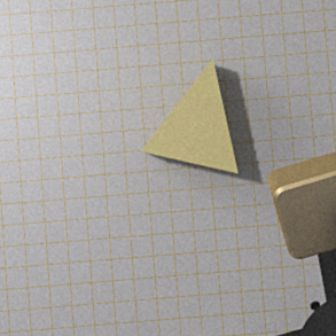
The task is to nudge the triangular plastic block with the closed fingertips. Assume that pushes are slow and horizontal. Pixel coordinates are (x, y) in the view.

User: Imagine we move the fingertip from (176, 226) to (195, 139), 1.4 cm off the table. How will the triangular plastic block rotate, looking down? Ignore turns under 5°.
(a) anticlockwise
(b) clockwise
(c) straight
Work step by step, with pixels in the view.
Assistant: In the view, it goes mostly up.
The center of mass is at (198, 129).
The push's line passes through the center of mass.
Pushing up, through the center of mass, slides it with almost no turn.
Answer: c
